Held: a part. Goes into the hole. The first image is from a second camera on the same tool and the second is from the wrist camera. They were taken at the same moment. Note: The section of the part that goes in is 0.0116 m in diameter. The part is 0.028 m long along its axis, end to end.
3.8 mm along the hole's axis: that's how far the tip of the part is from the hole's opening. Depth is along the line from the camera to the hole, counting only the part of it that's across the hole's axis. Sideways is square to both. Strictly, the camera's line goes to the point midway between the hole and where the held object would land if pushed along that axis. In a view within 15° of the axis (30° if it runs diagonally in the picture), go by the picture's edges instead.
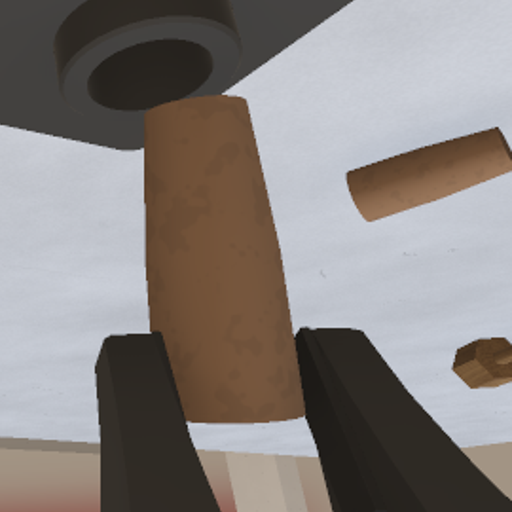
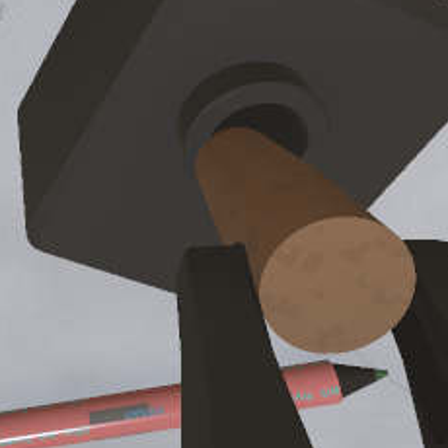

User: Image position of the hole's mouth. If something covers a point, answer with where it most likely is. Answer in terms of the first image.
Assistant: (149, 77)
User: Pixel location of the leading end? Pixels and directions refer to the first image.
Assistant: (194, 109)
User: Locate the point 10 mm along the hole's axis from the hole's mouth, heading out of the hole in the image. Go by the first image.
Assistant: (167, 168)
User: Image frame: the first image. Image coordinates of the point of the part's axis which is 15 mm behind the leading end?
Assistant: (212, 267)
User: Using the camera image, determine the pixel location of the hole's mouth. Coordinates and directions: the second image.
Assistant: (257, 145)
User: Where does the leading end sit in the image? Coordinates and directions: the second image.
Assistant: (235, 165)
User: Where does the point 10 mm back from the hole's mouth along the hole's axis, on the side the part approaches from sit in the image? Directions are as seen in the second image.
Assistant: (285, 199)
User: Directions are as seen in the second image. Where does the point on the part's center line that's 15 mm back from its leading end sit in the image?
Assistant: (280, 219)
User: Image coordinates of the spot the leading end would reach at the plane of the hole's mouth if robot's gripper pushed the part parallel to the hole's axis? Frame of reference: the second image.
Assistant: (226, 145)
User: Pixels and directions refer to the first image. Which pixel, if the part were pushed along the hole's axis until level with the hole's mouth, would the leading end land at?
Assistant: (186, 76)
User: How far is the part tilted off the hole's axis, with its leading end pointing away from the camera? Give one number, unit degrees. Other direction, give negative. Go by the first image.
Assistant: -16.2
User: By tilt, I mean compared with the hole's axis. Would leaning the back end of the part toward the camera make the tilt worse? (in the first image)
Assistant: No
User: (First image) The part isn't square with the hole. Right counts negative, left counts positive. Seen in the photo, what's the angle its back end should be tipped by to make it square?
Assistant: -5.5°
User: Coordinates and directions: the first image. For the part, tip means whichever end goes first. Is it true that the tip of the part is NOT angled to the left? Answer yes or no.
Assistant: yes
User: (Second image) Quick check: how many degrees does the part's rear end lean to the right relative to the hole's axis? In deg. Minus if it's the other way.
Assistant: +7.1
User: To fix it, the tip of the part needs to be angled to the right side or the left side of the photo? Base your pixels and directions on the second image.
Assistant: It needs to be angled to the right side.
